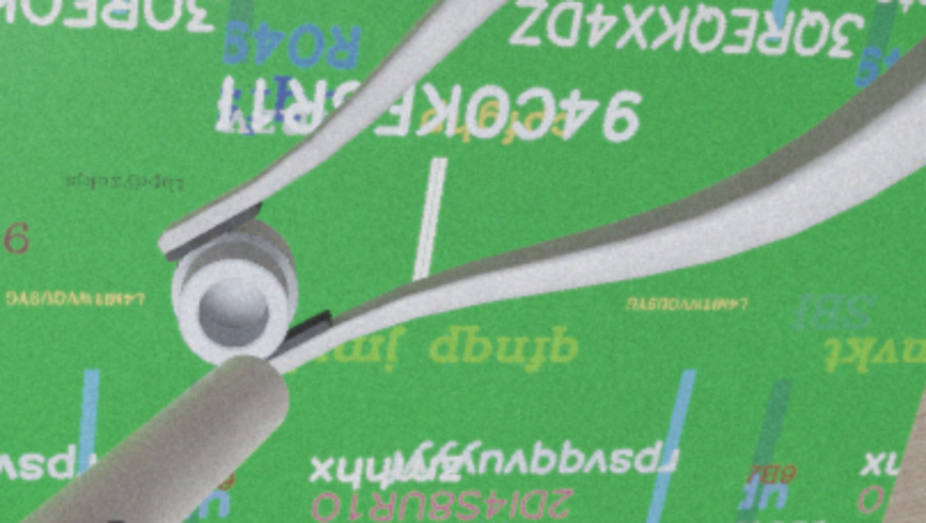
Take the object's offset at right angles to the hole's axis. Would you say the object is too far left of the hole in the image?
No

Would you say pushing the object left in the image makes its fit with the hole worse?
No

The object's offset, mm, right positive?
2.5 mm

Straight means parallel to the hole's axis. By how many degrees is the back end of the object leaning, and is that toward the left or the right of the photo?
20°, toward the left.

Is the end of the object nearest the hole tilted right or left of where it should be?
right

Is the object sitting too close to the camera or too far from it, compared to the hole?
Too close
